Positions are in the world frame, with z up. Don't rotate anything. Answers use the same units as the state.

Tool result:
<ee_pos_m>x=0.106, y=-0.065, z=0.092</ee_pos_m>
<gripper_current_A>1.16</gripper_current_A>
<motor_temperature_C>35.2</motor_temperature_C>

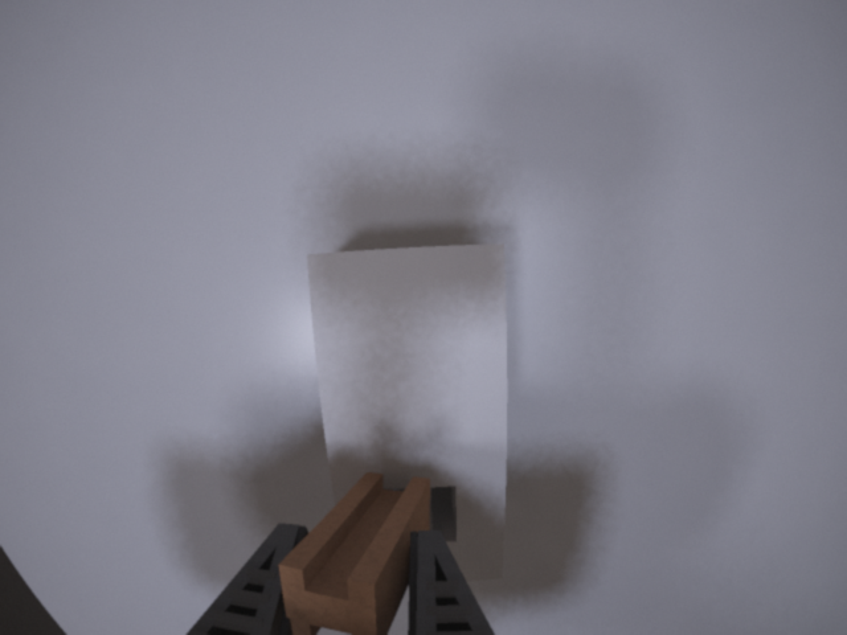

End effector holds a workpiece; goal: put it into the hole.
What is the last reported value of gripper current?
1.16 A

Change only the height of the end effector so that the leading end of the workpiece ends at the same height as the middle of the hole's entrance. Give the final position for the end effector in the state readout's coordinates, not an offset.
x=0.106, y=-0.065, z=0.089

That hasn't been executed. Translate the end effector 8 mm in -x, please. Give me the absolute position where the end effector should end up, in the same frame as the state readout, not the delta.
x=0.098, y=-0.065, z=0.092
